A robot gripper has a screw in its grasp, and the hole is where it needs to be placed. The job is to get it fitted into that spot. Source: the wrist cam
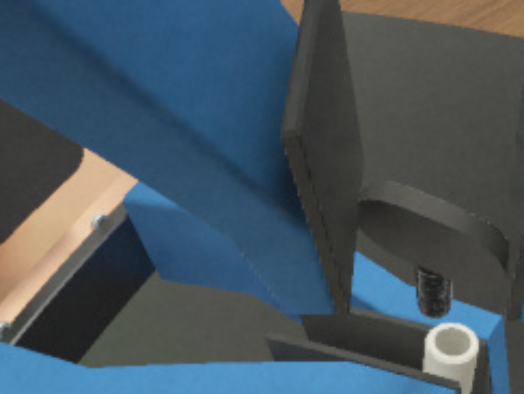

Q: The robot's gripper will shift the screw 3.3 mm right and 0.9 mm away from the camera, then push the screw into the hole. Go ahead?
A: No. Tilt the screw's tail end 2 degrees right and 18 degrees away from the camera, pivoting on its tip. Then make that move, and guide it straight in.
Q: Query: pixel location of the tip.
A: (434, 304)
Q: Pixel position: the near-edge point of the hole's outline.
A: (451, 356)
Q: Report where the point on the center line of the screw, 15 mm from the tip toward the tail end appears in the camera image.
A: (433, 258)
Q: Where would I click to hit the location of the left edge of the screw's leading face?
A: (417, 302)
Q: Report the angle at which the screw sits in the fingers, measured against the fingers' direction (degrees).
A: 0
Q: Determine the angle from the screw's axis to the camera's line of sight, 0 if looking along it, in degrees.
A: 23
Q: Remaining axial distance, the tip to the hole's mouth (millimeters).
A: 9.4 mm
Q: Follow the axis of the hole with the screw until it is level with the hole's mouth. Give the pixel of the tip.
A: (430, 343)
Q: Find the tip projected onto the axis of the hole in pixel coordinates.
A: (458, 302)
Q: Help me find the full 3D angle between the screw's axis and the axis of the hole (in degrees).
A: 18
